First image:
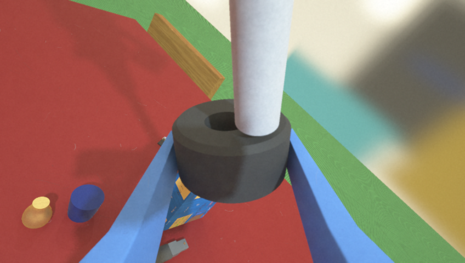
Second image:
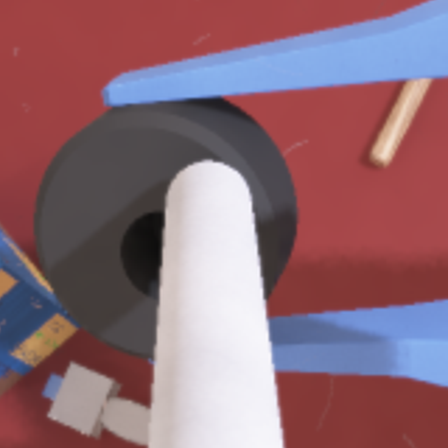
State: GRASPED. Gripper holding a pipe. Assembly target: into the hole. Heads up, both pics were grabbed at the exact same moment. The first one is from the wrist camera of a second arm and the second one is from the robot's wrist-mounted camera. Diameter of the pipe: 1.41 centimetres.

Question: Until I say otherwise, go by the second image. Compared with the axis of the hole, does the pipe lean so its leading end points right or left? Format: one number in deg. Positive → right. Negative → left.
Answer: -14
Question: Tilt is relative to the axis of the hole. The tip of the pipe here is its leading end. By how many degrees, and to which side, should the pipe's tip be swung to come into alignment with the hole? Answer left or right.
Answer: 14 degrees, right
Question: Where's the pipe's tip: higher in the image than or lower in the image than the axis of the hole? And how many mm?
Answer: 11 mm higher
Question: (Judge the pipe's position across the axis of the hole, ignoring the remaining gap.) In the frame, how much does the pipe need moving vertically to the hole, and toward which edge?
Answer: 11 mm, toward the bottom edge
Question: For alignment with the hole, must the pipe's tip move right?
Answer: no
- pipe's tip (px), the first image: (256, 120)
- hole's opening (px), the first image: (226, 120)
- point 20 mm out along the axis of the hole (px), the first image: (224, 66)
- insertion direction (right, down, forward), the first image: [0.01, 0.88, 0.48]
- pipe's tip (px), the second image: (208, 204)
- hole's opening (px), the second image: (165, 257)
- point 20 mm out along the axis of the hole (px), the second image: (132, 297)
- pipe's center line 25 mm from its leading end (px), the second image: (210, 255)
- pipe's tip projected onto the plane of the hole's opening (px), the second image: (215, 196)
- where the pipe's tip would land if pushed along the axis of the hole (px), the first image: (256, 134)
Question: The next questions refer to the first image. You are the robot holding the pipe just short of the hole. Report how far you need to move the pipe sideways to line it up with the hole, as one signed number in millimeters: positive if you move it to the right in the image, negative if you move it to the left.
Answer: -11 mm
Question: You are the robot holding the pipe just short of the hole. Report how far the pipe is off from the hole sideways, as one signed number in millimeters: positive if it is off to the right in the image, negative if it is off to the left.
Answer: +11 mm
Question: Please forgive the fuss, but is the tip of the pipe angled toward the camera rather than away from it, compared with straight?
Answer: No
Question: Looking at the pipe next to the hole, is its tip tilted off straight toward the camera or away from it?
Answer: Its tip is tilted off away from the camera.
